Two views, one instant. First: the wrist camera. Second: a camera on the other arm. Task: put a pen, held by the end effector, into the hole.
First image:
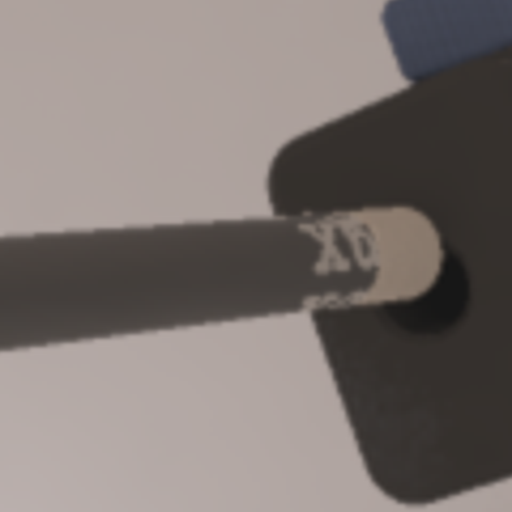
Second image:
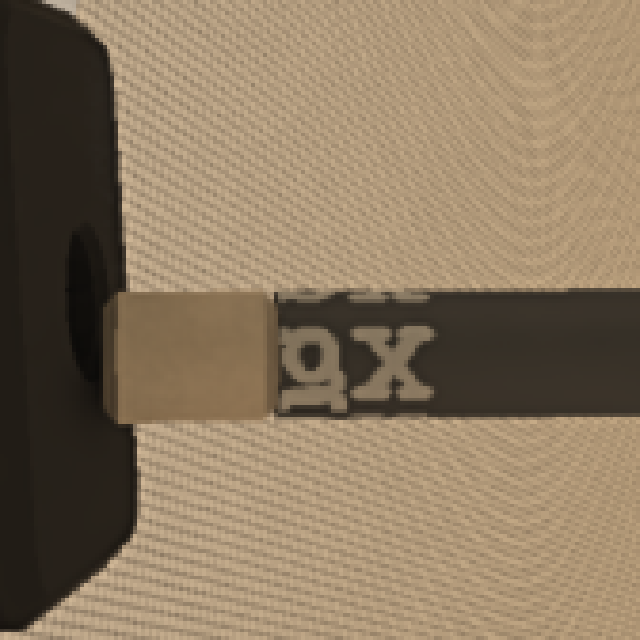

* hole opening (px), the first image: (421, 289)
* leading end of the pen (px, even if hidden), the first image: (407, 252)
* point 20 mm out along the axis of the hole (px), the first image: (345, 299)
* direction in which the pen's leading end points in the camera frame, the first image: [0.66, -0.07, 0.74]
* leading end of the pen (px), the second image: (104, 357)
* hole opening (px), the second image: (88, 301)
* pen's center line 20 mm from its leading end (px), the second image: (394, 354)
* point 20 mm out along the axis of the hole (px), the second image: (379, 286)
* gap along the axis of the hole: 0.9 mm
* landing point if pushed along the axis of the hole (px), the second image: (90, 358)
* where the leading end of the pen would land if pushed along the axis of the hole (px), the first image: (410, 252)
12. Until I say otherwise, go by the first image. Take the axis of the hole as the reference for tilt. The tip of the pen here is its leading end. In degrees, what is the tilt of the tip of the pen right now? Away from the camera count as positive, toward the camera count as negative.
-12.7°
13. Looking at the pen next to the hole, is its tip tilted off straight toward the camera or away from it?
Its tip is tilted off toward the camera.
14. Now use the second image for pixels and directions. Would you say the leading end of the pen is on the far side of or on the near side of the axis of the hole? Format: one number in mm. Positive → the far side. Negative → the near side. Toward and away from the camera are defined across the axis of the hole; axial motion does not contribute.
-0.1
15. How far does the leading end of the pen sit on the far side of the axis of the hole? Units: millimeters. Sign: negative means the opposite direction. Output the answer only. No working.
-0.1
